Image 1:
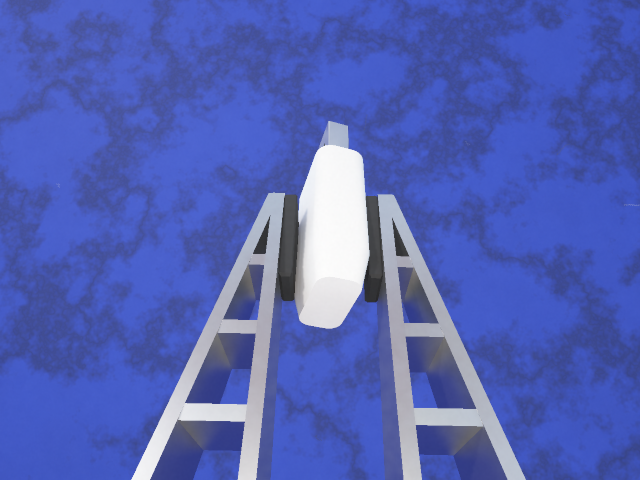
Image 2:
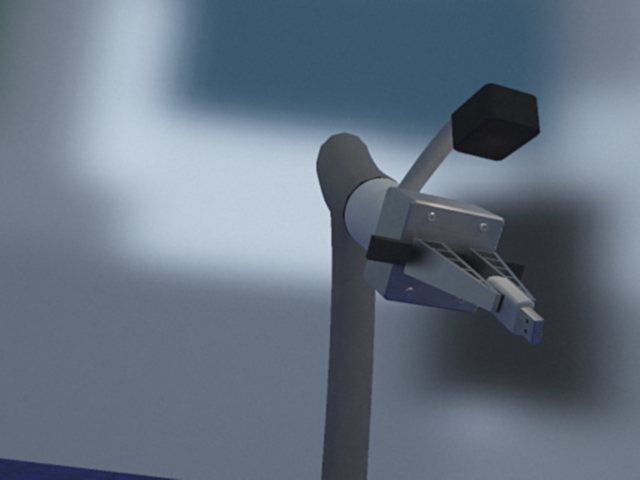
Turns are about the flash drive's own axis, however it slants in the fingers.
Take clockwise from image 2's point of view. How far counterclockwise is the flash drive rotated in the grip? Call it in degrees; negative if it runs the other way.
16
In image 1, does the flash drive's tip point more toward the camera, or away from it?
Away
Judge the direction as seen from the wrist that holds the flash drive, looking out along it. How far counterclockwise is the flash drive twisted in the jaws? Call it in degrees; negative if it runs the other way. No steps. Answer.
-16
